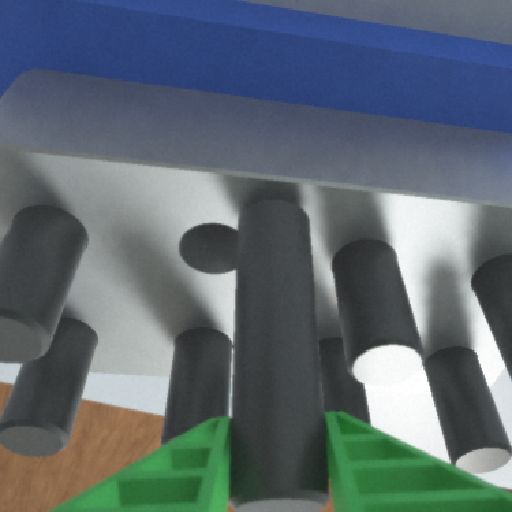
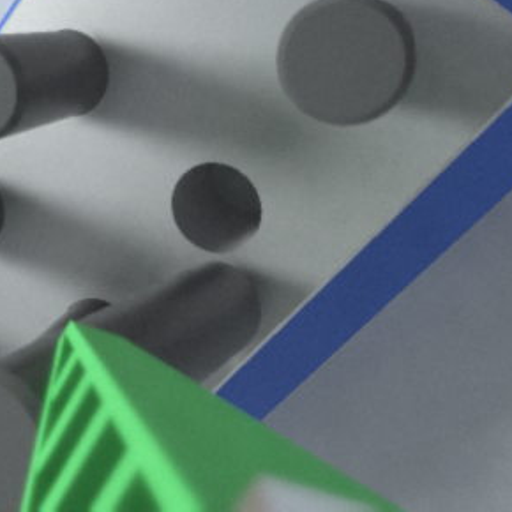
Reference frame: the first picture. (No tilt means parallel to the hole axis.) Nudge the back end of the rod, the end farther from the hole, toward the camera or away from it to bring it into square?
Toward the camera
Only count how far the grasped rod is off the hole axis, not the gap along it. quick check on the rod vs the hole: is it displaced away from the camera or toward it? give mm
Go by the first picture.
toward the camera, 11 mm
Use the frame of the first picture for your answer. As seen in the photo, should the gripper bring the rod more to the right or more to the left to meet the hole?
It should bring it more to the left.
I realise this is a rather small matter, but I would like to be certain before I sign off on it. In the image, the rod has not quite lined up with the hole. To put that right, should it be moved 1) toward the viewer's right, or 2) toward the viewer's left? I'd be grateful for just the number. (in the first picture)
2
